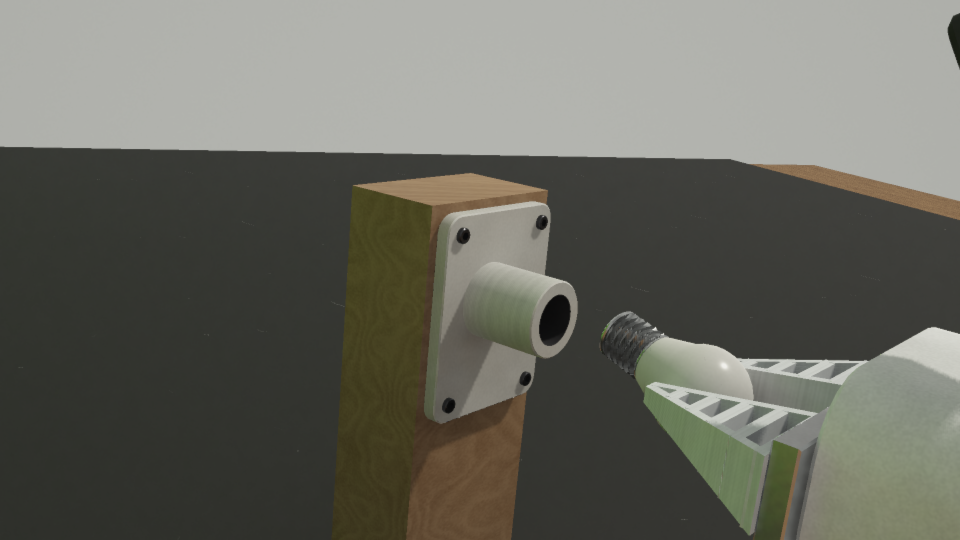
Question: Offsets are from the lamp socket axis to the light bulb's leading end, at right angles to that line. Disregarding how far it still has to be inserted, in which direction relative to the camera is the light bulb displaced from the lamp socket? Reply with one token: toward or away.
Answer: away

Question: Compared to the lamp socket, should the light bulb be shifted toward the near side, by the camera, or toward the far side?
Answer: Toward the near side, 3 mm.

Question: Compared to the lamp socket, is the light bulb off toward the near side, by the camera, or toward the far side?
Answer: Toward the far side, 3 mm.

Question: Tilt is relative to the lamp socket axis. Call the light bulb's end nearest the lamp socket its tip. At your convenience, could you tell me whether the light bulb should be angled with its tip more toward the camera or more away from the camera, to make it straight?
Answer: Toward

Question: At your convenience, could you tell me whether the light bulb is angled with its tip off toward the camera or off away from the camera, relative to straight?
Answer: Away

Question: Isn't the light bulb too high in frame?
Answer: Yes

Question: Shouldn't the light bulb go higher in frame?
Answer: No

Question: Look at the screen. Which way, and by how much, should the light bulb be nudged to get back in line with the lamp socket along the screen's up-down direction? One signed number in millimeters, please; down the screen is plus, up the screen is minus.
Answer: +2 mm

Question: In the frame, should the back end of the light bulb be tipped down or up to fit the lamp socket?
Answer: up
